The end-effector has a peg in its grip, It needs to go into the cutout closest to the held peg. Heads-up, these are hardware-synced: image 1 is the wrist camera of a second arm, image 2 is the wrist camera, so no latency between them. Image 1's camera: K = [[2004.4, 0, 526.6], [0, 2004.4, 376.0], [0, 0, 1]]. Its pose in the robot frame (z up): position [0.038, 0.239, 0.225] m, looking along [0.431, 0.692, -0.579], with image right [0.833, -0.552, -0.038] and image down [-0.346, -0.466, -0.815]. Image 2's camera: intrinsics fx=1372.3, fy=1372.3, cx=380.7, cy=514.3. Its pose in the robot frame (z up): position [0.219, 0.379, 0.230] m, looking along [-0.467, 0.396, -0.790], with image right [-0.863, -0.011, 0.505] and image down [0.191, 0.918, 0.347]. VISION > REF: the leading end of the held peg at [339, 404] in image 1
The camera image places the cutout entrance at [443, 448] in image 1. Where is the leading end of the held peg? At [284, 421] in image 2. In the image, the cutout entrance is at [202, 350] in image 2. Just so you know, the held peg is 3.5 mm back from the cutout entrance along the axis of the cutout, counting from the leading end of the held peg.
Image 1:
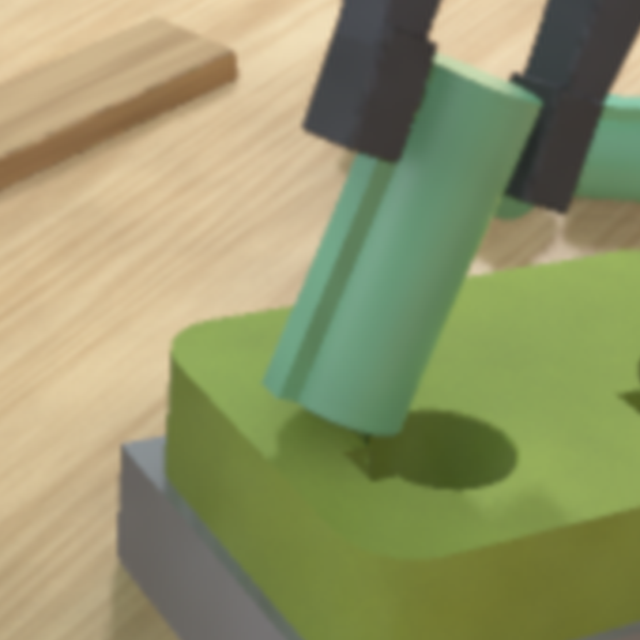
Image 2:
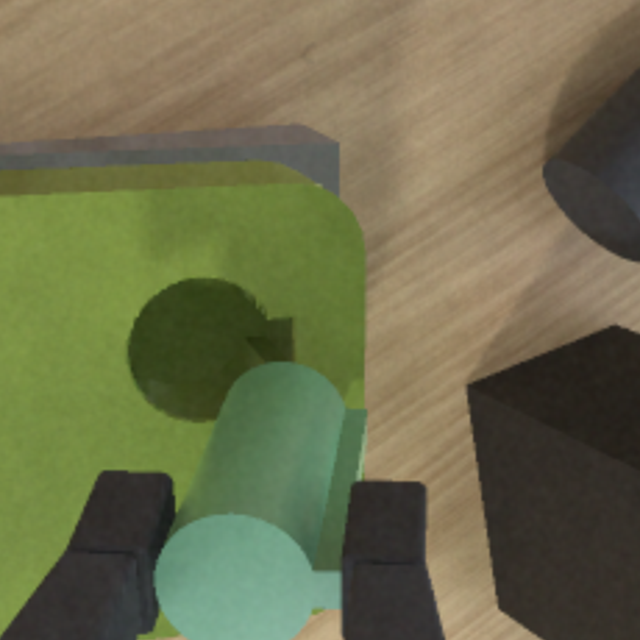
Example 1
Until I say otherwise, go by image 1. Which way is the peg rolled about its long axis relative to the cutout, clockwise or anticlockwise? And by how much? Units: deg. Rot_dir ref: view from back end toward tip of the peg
0 degrees
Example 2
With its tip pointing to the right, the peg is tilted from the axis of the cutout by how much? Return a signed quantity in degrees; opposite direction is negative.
-16
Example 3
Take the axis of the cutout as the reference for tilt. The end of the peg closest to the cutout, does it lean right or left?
It leans left.
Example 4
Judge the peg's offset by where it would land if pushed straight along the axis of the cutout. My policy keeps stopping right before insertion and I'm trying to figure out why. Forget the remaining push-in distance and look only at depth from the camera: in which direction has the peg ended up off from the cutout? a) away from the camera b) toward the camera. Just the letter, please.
a
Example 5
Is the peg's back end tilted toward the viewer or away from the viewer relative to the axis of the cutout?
away
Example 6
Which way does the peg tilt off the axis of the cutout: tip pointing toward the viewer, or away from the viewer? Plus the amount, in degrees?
toward, 14 degrees
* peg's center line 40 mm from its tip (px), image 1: [451, 141]
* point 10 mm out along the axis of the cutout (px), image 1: [451, 386]
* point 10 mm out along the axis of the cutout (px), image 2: [217, 370]
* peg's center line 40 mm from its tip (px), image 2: [246, 547]
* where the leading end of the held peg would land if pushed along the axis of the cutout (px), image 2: [278, 413]
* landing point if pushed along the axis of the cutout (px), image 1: [337, 425]
